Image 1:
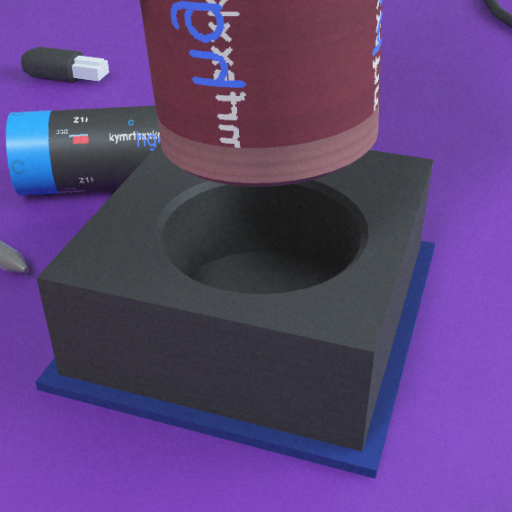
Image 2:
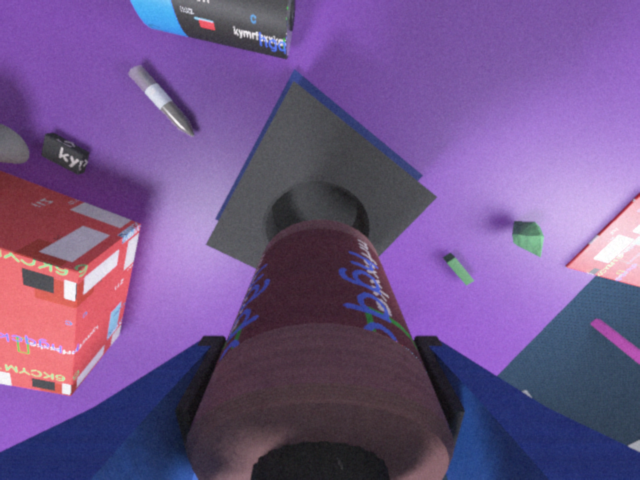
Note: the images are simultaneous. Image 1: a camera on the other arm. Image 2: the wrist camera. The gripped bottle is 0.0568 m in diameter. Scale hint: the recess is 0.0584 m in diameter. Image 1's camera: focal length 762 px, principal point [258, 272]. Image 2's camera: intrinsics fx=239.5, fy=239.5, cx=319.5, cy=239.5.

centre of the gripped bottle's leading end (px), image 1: [269, 138]
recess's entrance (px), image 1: [261, 226]
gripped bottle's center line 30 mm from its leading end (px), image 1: [262, 24]
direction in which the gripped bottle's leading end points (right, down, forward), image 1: [0.06, 0.82, 0.57]
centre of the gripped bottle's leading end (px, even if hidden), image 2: [320, 272]
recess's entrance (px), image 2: [316, 233]
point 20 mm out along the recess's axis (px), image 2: [317, 253]
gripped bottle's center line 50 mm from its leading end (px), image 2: [320, 371]
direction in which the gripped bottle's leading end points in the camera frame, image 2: [0.00, -0.46, 0.89]
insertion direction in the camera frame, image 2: [-0.04, -0.52, 0.85]
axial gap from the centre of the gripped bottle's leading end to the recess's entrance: 30.5 mm
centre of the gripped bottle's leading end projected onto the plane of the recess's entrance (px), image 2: [317, 239]
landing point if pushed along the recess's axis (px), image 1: [268, 233]
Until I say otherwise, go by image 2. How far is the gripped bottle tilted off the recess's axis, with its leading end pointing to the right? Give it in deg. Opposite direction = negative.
2
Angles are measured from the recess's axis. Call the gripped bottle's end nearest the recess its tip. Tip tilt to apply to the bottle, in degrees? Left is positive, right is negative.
+2°
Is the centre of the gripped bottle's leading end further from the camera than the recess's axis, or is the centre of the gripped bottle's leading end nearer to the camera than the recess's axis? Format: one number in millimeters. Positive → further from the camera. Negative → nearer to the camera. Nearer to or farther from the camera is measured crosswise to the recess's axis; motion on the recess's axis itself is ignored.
4.1
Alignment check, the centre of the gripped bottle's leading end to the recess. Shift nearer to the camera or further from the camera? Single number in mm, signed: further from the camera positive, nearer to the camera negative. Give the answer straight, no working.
-4.1
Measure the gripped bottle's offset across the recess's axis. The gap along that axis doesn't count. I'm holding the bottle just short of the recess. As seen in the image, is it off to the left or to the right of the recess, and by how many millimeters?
To the right, 0.8 mm
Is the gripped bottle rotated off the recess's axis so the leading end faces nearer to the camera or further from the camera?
further
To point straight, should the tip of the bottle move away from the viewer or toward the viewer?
toward
